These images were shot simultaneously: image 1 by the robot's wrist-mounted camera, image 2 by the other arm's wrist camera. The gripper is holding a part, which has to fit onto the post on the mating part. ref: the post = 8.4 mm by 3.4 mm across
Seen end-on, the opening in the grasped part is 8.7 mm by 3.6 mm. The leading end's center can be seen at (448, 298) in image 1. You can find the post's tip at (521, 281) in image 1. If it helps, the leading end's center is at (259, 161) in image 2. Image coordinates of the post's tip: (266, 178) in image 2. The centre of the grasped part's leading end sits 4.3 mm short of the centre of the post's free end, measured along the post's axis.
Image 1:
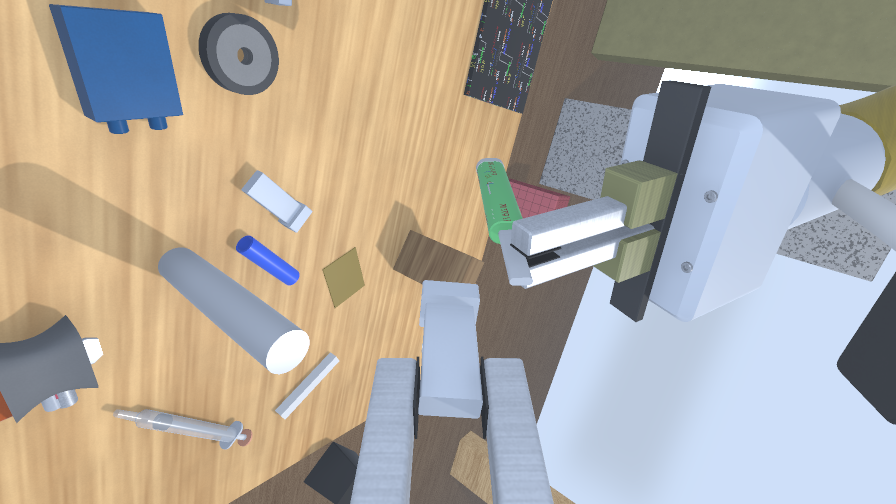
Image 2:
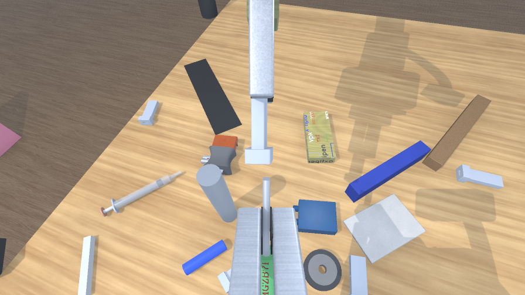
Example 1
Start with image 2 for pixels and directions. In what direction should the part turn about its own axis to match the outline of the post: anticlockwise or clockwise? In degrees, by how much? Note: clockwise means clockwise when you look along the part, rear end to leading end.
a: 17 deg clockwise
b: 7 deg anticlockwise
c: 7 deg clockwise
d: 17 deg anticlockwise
b

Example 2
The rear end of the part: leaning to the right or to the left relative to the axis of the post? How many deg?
0 deg

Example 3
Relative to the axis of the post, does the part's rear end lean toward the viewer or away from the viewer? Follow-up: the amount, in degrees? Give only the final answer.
0 deg

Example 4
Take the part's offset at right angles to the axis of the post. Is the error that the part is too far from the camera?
Yes

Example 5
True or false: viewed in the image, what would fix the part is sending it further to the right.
True

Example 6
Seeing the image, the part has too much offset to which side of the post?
The left

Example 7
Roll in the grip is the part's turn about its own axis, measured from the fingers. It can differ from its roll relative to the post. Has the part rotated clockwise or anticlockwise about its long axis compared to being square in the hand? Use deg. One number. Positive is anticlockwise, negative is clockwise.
-5
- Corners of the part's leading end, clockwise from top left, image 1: (423, 279), (478, 283), (473, 315), (420, 311)
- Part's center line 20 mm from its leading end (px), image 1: (449, 337)
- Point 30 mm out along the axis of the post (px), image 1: (537, 340)
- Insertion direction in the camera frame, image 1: [-0.01, -0.52, 0.86]
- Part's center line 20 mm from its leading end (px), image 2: (259, 127)
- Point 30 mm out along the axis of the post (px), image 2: (266, 114)
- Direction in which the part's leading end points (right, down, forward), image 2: [0.00, 1.00, 0.08]
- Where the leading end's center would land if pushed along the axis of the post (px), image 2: (259, 169)
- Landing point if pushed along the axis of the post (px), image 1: (448, 290)
